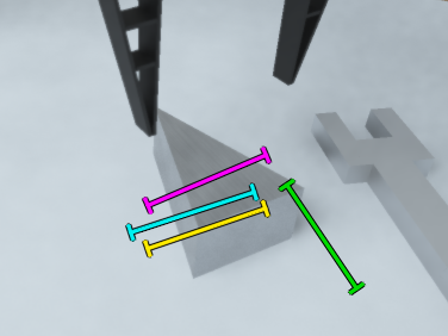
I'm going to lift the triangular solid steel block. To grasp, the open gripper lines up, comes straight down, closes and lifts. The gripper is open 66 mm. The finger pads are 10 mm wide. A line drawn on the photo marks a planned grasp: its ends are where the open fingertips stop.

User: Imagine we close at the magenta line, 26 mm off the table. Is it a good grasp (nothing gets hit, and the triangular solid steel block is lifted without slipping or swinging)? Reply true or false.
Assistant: true
